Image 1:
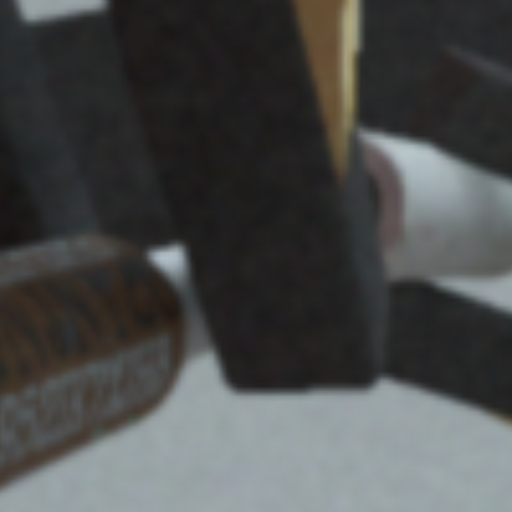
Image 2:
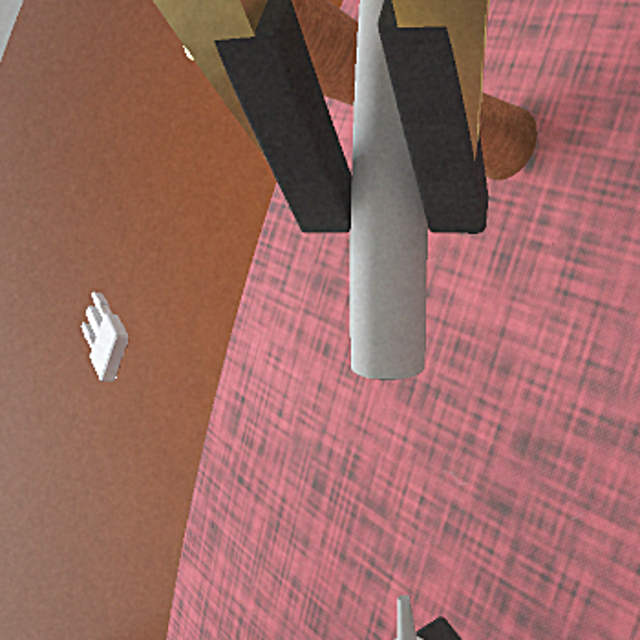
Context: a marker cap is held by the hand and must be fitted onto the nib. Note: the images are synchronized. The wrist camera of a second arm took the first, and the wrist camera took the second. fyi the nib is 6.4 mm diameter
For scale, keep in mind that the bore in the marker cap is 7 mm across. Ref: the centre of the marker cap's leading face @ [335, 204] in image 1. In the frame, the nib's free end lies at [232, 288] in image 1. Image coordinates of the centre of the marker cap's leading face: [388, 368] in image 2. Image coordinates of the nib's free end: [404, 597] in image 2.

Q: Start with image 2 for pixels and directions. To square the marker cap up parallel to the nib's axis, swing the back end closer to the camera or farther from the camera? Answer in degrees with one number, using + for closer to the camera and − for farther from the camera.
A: -5.2
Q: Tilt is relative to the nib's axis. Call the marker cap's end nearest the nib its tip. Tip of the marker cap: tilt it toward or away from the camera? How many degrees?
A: Toward, 5.2°
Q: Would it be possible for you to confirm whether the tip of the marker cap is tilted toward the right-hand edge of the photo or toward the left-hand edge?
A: It is tilted toward the left-hand edge.
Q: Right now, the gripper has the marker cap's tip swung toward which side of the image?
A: Left
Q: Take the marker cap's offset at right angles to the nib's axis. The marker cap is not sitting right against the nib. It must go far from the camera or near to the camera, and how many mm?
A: Near to the camera, by 3.7 mm.
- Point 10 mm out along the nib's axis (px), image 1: [277, 272]
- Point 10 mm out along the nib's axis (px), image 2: [399, 541]
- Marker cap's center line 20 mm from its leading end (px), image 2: [389, 232]
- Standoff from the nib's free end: 36.2 mm
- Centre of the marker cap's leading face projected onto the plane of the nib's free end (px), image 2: [400, 586]
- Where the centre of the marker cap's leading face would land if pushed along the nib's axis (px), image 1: [186, 240]
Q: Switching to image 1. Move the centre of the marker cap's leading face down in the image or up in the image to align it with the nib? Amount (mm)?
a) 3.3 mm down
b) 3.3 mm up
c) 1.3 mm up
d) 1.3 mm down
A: a
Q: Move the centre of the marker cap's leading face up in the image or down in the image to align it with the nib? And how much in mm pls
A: 3.3 mm down
